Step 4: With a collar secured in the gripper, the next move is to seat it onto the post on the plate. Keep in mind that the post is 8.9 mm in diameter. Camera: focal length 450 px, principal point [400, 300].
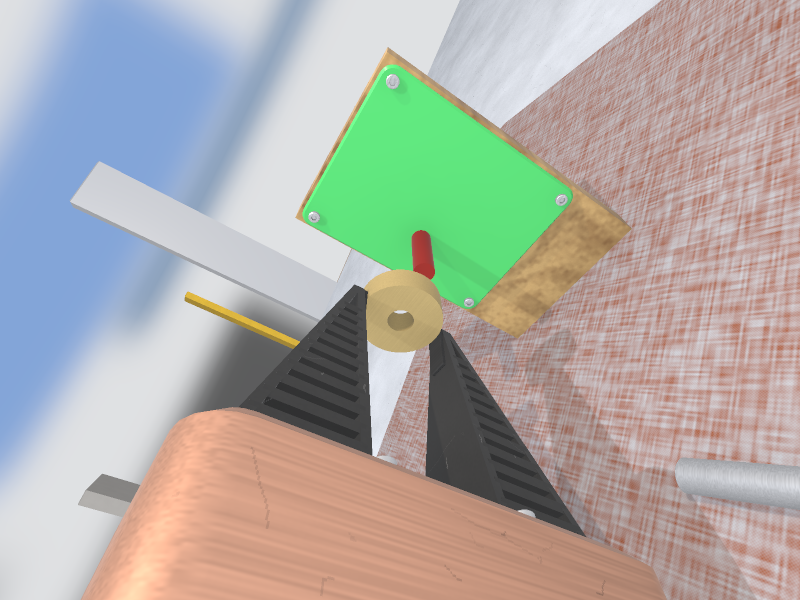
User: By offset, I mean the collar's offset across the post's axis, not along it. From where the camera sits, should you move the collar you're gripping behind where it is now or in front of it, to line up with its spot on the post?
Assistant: In front

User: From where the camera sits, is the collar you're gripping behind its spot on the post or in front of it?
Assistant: Behind

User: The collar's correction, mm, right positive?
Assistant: 9.8 mm

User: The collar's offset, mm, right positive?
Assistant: -9.8 mm

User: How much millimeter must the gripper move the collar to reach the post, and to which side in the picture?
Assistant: 9.8 mm to the right
